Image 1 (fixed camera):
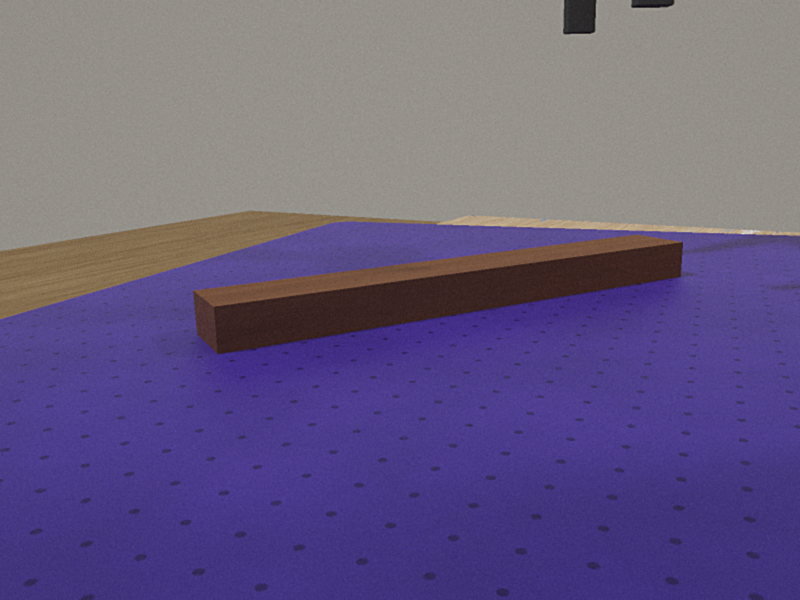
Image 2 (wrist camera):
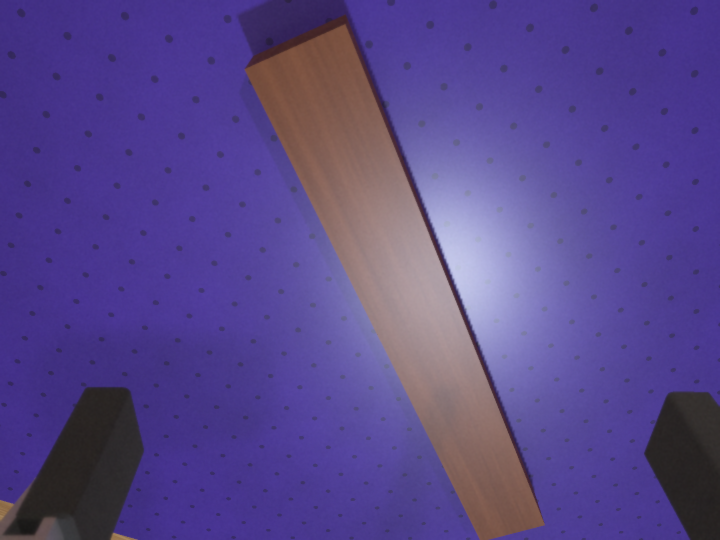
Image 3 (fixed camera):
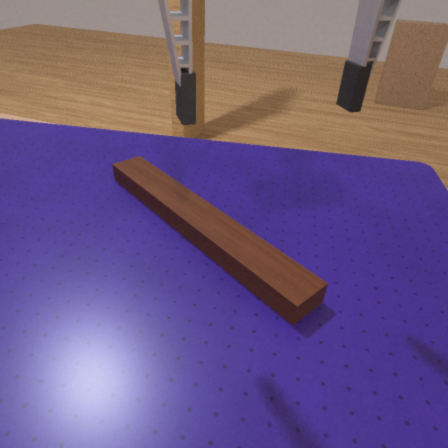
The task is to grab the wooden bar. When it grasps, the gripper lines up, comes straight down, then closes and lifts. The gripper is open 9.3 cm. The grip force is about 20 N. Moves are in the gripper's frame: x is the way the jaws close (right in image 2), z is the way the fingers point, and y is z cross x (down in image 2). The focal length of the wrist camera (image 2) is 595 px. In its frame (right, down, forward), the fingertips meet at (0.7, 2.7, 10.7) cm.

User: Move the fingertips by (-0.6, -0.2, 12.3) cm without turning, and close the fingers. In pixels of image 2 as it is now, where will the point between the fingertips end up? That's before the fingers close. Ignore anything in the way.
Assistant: (356, 161)

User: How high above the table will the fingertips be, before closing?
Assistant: 1.0 cm

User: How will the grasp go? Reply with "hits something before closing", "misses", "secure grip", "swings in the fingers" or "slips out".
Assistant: swings in the fingers
